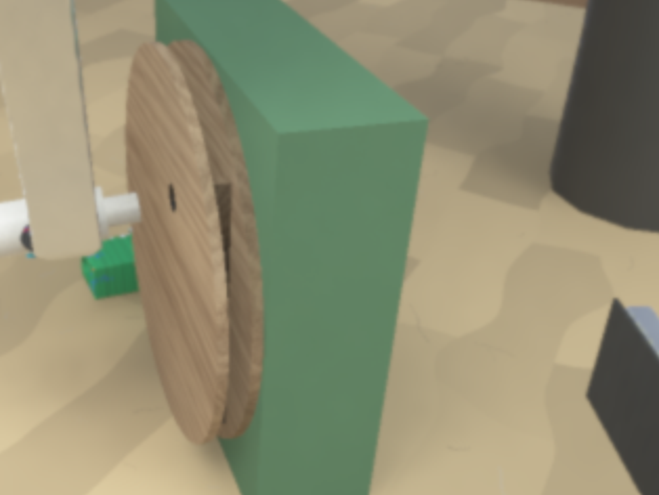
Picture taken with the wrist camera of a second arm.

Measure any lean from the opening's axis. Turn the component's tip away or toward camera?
away
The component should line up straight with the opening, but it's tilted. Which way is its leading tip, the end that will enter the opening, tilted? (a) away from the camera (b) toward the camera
b
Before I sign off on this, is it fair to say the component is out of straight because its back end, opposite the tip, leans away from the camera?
Yes
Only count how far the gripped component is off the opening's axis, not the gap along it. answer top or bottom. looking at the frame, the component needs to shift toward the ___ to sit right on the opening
top
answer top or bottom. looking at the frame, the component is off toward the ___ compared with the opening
bottom
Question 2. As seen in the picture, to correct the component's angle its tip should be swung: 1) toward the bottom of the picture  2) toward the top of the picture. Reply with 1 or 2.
1
